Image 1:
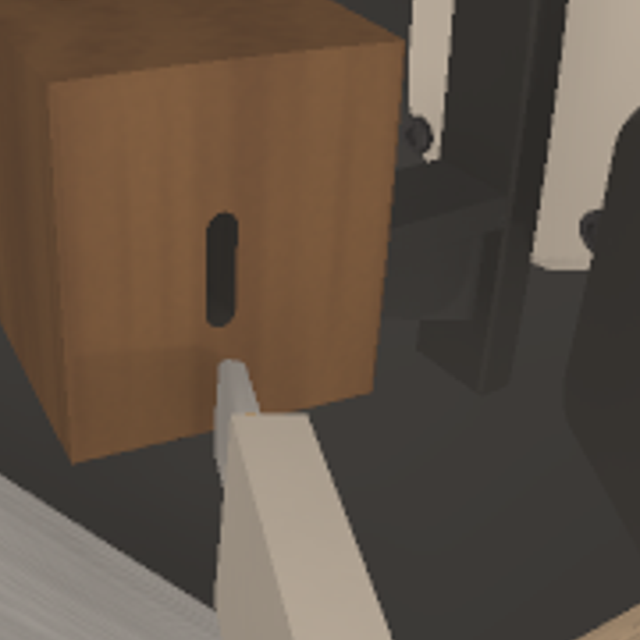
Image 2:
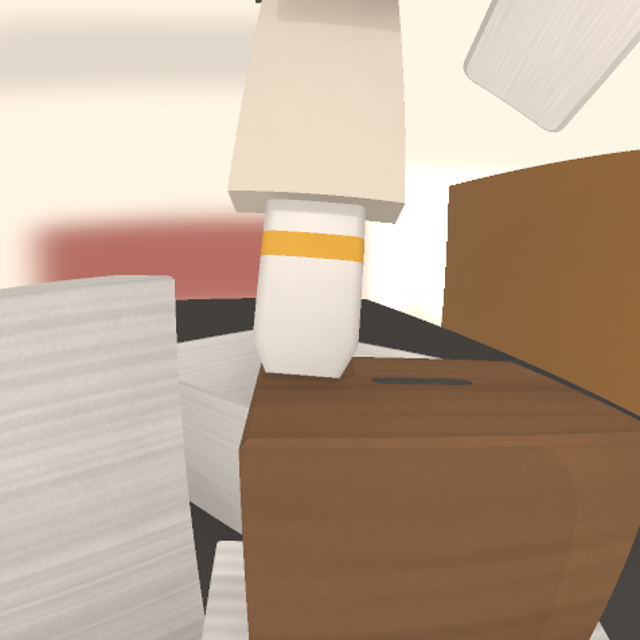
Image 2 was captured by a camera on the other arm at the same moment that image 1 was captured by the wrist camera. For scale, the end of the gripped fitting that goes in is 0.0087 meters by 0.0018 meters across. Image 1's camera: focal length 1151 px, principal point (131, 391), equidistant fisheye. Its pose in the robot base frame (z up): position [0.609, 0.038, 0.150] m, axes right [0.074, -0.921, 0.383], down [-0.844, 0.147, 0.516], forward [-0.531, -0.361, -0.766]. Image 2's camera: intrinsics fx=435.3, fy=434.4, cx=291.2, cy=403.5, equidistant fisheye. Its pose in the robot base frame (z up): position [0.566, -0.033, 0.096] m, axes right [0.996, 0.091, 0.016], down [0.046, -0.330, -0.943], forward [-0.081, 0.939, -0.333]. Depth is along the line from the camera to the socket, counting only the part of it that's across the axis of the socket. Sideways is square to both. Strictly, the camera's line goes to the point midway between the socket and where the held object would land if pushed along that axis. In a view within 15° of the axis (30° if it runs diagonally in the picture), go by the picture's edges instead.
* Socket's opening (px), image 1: (221, 271)
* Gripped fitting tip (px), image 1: (225, 394)
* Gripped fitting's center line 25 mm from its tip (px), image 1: (286, 615)
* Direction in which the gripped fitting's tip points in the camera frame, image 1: [-0.07, -0.50, 0.86]
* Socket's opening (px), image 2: (423, 381)
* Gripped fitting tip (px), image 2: (302, 375)
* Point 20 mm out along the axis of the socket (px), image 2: (430, 148)
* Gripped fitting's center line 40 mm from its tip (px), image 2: (329, 20)
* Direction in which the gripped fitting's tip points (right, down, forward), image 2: [-0.08, 1.00, 0.02]
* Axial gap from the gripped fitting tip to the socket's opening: 0.0005 m
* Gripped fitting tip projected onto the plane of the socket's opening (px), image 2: (302, 380)
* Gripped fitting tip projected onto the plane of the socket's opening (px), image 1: (222, 391)

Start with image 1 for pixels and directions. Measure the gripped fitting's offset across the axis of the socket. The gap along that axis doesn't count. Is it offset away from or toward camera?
Away

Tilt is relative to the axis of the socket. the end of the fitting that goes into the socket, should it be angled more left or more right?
left

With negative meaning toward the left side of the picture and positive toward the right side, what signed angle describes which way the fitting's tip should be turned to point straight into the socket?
-10°

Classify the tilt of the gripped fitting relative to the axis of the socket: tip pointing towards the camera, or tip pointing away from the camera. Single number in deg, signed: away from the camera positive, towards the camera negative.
+12

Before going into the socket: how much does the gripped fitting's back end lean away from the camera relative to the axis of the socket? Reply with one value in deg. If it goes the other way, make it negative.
-12

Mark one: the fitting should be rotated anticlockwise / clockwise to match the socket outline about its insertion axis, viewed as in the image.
anticlockwise

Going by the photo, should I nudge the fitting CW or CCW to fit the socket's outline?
Nudge it 4° CCW.

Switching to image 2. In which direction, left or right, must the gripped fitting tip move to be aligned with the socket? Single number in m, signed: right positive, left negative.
+0.0101

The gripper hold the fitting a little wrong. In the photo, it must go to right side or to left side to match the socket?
Right side

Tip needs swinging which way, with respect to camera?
Away from the camera.
